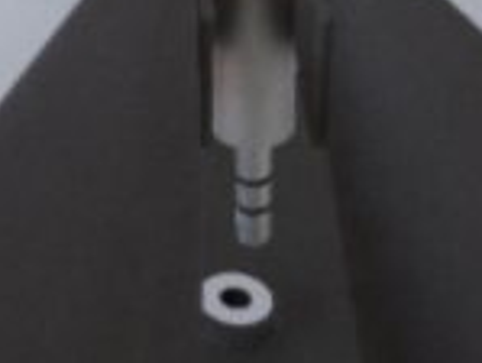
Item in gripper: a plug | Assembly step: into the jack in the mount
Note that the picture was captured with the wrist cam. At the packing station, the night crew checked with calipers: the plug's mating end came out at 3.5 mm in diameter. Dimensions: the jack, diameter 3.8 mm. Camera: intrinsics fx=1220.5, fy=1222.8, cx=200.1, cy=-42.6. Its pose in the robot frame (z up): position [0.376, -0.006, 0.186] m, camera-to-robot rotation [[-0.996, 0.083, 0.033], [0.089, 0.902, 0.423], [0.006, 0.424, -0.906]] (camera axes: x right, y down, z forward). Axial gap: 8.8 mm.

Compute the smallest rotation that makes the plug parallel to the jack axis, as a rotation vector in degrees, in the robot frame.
[-1, 0, -7]
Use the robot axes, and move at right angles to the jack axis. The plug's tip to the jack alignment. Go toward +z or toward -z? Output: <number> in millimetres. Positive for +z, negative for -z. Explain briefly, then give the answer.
Move to the right ≈ -1.0 mm, along [-0.97, 0.18, 0.13]
Move further from the camera ≈ 0.7 mm, along [-0.13, 0.02, -0.99]
z: -1.0 × 0.13 + 0.7 × -0.99 = -0.8 mm
So: -0.8
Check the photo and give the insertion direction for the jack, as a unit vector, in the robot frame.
[0.18, 0.98, 0.00]
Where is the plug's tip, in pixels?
(253,239)
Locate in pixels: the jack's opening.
(235,298)
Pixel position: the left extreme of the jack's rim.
(218,295)
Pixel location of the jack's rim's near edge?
(233,310)
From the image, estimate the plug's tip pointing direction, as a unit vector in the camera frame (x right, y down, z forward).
[0.02, 0.91, 0.41]
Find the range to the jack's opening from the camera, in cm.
13.9 cm
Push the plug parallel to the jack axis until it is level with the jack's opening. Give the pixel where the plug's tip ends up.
(244,303)
